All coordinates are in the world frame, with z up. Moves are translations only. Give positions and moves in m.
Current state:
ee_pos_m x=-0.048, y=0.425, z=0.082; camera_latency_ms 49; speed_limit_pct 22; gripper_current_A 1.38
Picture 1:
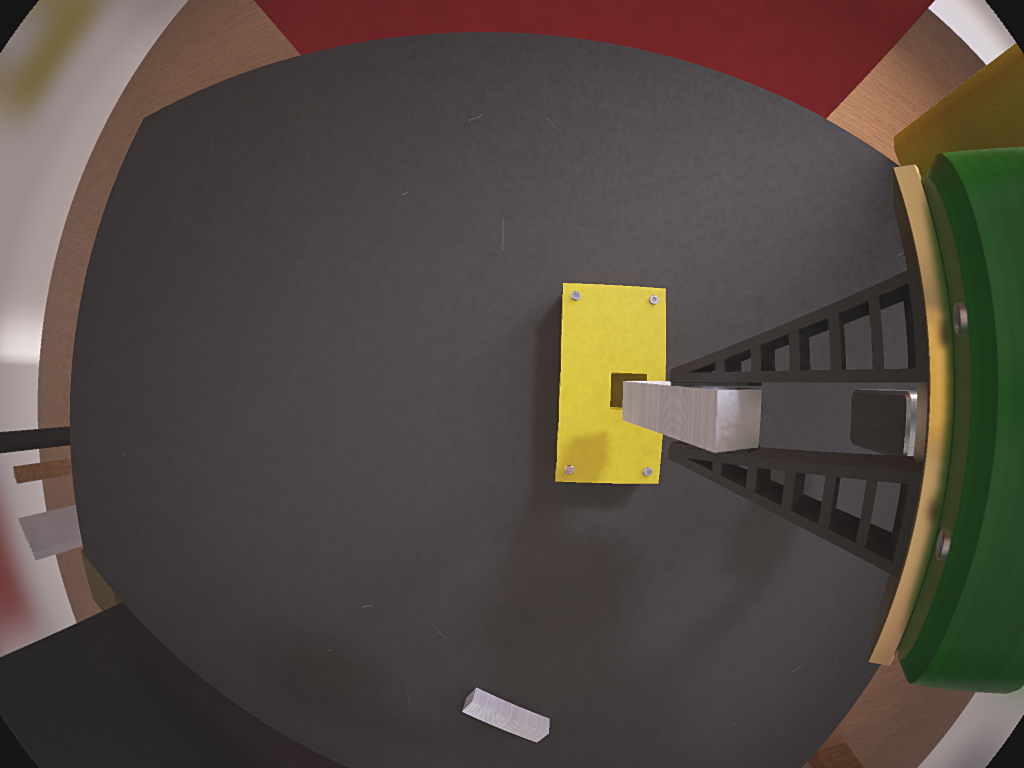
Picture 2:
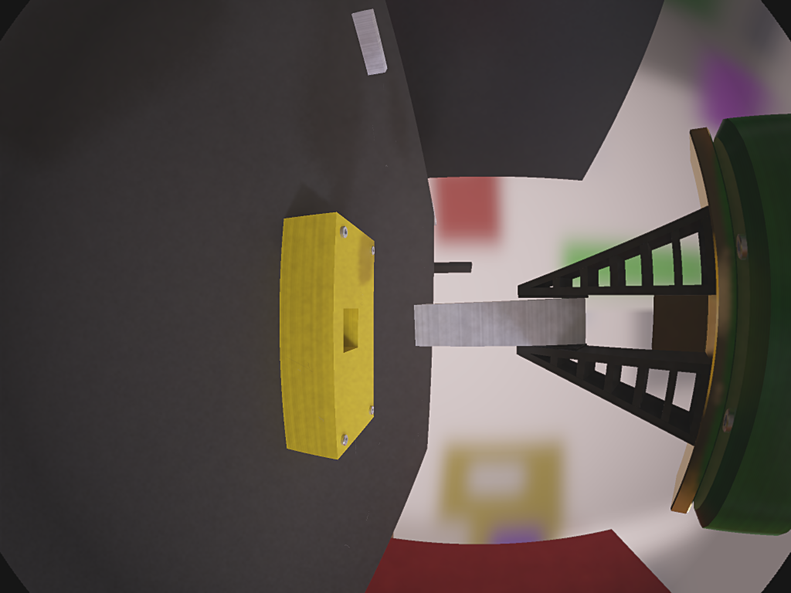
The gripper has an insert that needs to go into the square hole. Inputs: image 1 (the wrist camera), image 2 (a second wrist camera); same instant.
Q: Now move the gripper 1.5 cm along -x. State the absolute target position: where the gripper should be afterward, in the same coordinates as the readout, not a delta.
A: x=-0.063, y=0.425, z=0.082
